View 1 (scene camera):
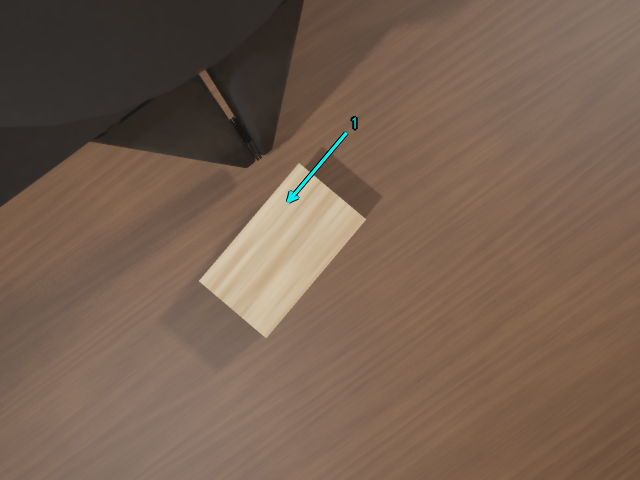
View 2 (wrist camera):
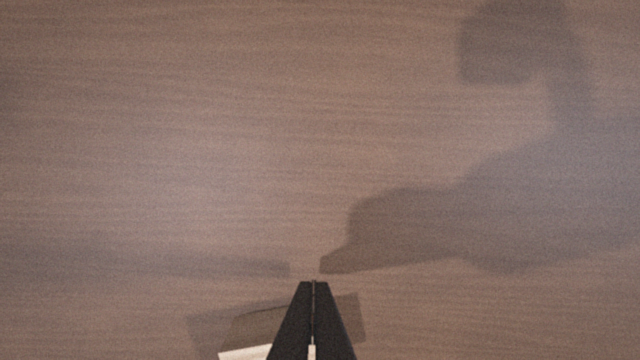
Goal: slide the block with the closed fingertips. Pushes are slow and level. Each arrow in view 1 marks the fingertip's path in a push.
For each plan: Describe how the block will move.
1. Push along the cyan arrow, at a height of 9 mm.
It slides, and turns counterclockwise by about 15° (seen from above).
